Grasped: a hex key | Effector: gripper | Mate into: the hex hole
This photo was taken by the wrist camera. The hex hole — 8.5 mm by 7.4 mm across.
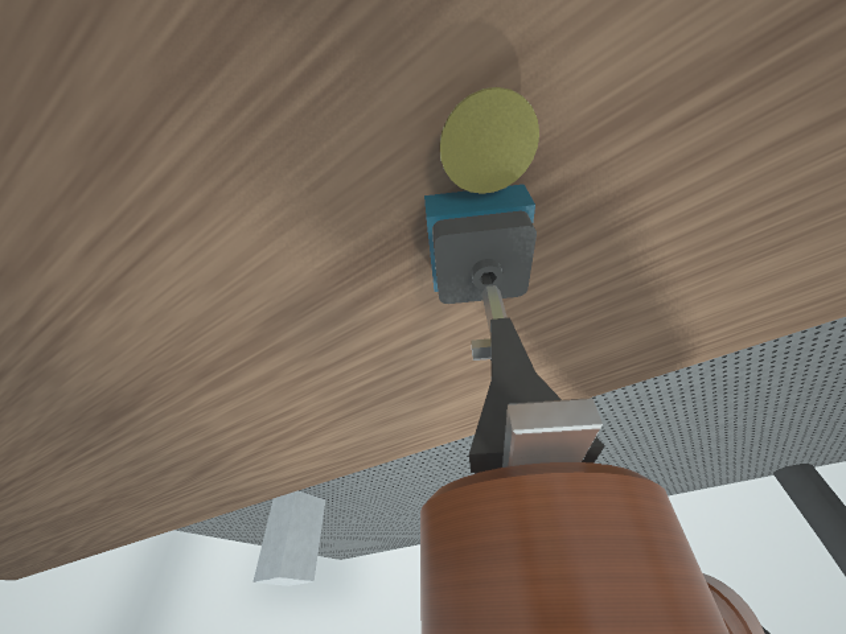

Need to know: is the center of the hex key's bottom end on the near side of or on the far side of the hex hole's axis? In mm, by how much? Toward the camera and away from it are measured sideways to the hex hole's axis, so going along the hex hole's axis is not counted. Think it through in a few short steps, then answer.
Tip at [490, 291], hex hole at [488, 278]
Gap along the axis ≈ 10.9 mm
Pushed straight in, it lands at [486, 276]
Its miss has a component of 2.8 px to the near side
Scale that way ≈ 1.6 px/mm
Offset = 2.8 / 1.6 = 1.7 mm
So: near side, 1.7 mm

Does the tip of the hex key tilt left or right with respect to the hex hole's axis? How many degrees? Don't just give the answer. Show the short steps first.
Tip at [490, 291]
10 mm back along its center line: [494, 306]
If it were straight, that would be at [495, 307]
The difference has a component of 0.6 px left
At about 2.4 px/mm, that's 0.6 / 2.4 = 0.2 mm
Its rear end leans asin(0.2 / 10) = 1° that way, so its tip points right
So: right, 1°

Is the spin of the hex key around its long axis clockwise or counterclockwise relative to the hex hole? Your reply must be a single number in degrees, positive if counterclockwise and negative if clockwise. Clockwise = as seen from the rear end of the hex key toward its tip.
+2

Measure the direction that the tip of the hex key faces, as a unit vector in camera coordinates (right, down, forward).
[0.00, -0.68, 0.74]

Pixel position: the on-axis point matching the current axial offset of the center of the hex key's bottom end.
[492, 294]

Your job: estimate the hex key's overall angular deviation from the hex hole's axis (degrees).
4°

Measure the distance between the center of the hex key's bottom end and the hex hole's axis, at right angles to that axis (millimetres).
1.8 mm
